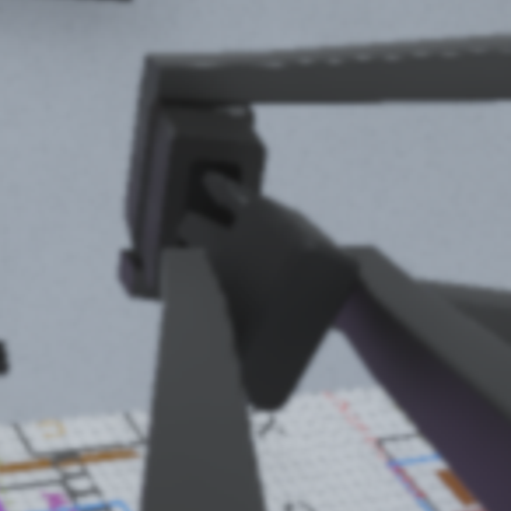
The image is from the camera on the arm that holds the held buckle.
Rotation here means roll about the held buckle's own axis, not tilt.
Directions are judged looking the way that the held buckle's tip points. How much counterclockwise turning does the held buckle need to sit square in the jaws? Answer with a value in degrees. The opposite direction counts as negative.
29

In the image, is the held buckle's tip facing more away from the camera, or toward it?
Away
